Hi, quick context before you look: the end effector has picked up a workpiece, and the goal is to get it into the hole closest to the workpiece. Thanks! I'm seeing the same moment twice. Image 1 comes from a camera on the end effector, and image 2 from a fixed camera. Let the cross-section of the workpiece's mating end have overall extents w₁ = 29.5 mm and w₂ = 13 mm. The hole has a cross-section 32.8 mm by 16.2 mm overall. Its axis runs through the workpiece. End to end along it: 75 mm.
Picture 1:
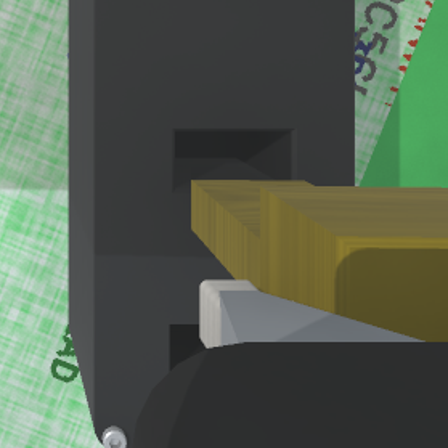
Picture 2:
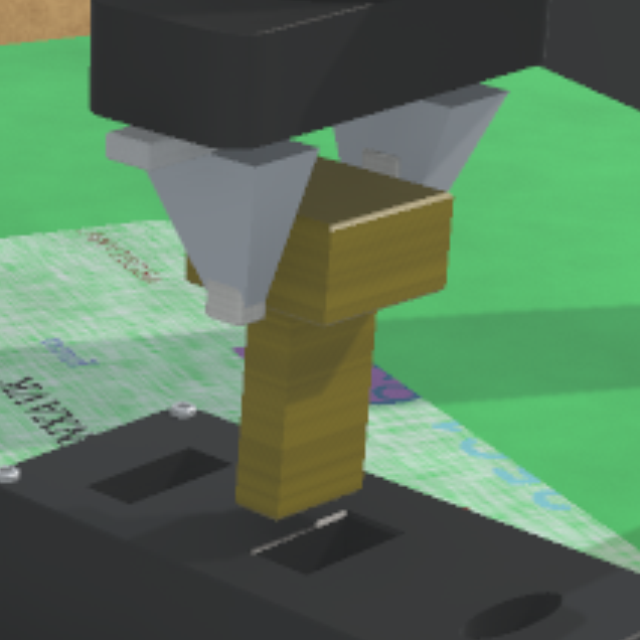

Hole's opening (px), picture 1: (234, 160)
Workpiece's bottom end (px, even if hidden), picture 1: (245, 203)
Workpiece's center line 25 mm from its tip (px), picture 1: (296, 241)
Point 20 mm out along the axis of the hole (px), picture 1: (271, 182)
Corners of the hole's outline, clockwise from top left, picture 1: (175, 131), (293, 131), (293, 190), (175, 190)
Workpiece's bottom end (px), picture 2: (298, 499)
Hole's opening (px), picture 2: (326, 541)
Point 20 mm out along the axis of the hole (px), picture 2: (331, 461)
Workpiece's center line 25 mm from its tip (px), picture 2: (306, 399)
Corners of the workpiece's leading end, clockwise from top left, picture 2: (242, 507), (319, 479), (354, 492), (276, 520)
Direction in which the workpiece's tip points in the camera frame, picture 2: [-0.01, 0.93, 0.37]
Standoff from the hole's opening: 7 mm
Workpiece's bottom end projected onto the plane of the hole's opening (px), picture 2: (297, 529)
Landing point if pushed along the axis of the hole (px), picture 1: (233, 194)
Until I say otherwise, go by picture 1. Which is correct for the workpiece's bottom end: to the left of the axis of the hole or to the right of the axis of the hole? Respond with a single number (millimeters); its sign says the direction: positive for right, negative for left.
0
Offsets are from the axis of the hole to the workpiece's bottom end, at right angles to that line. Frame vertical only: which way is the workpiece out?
Toward the bottom
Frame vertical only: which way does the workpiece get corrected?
Toward the top
